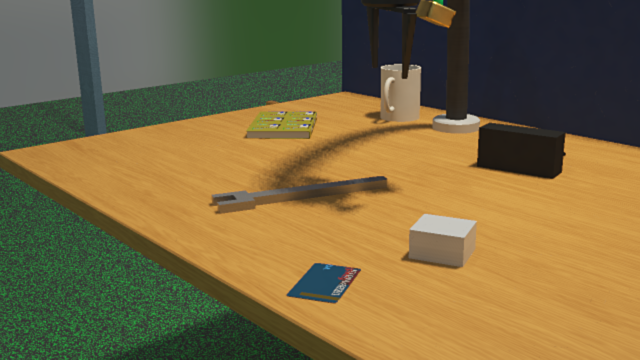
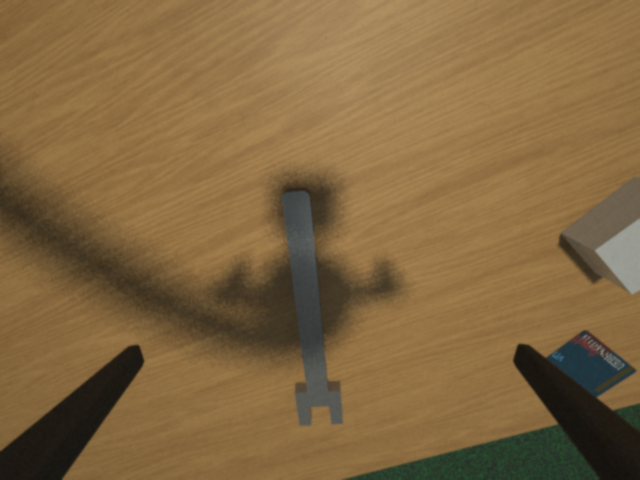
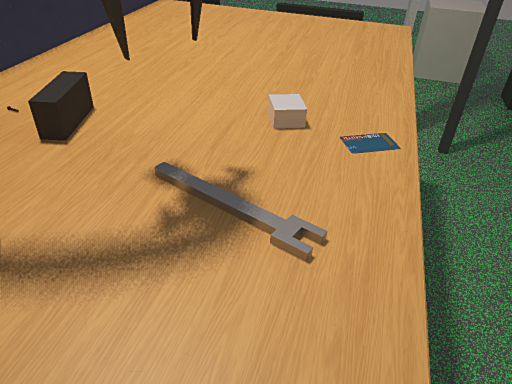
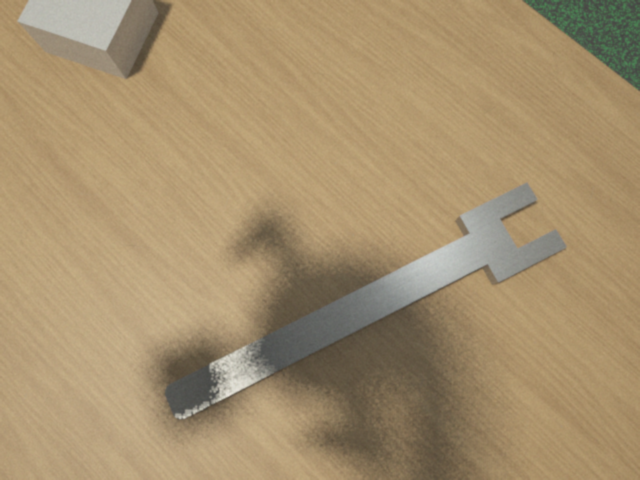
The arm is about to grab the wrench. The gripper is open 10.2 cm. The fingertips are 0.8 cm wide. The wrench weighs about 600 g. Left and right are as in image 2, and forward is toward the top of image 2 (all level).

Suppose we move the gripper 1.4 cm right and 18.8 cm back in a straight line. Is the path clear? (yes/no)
yes
